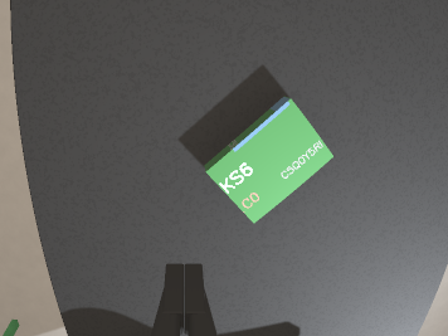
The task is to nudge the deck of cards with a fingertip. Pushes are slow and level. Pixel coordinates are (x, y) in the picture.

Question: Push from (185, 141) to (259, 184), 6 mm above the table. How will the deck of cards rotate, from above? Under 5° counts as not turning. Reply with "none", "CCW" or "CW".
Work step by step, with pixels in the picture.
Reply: In the picture, it goes mostly right.
The center of mass is at (269, 160).
The push's line passes below the center of mass.
Pushing right, below the center of mass, turns it counterclockwise.
Answer: CCW
